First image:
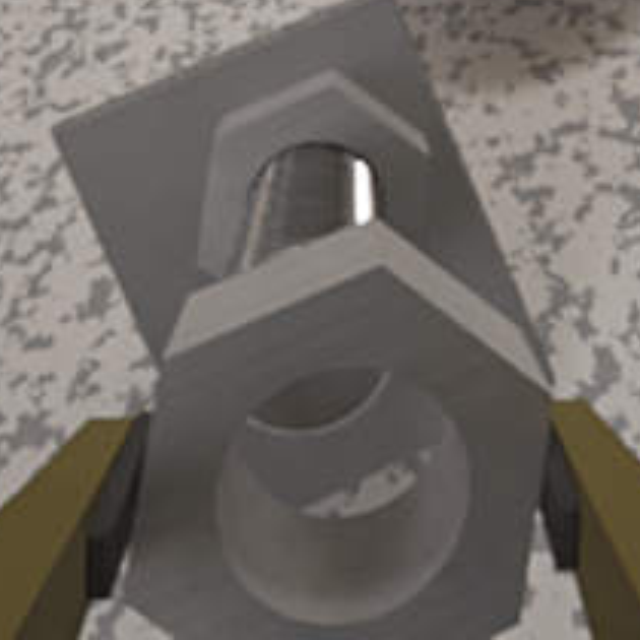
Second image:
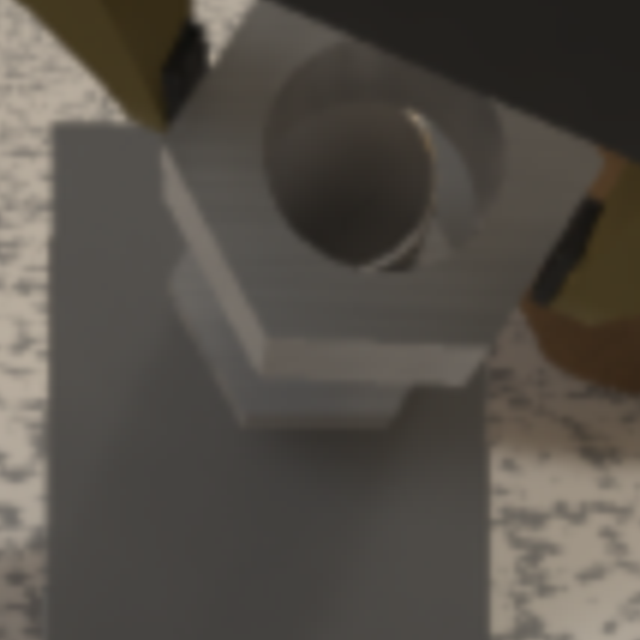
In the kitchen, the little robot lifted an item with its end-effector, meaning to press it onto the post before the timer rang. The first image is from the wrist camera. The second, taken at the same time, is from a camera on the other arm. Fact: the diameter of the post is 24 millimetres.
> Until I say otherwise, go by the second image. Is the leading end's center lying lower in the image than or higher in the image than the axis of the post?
Lower
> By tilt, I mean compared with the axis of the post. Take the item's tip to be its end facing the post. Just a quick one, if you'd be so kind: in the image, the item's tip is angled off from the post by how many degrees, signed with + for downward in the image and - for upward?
+2°
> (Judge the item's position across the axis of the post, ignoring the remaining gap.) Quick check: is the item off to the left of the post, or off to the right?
It's off to the right.
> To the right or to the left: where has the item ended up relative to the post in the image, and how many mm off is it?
To the right, 3 mm
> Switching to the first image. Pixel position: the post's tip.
(304, 343)
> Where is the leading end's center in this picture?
(342, 408)
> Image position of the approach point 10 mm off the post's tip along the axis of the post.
(301, 377)
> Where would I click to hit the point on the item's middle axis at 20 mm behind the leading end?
(345, 492)
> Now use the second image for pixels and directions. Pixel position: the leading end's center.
(366, 208)
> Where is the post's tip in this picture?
(339, 175)
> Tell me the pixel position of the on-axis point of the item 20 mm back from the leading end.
(384, 153)
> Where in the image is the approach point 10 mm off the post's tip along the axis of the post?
(343, 151)
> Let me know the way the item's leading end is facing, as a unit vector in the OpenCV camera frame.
[-0.05, 0.15, 0.99]
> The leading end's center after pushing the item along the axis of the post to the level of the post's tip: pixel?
(361, 226)
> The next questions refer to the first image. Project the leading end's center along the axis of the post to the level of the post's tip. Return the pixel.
(342, 377)
